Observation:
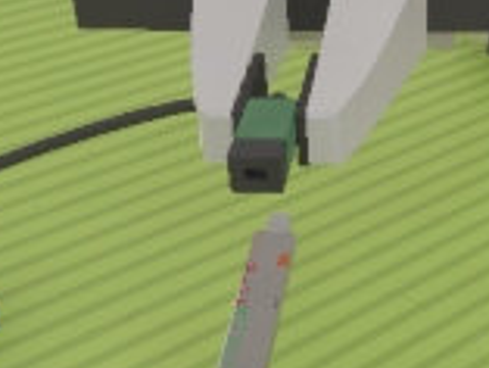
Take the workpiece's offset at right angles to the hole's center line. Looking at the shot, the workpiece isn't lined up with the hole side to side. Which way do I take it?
Left
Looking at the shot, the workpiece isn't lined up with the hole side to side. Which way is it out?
Right
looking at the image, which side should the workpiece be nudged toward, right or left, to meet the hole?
left
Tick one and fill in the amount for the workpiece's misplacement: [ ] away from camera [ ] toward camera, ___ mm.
Toward camera, 5.5 mm
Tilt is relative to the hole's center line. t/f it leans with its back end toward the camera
false
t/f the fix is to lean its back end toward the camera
true
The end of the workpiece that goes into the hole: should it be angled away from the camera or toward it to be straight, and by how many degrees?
Away from the camera, 11°
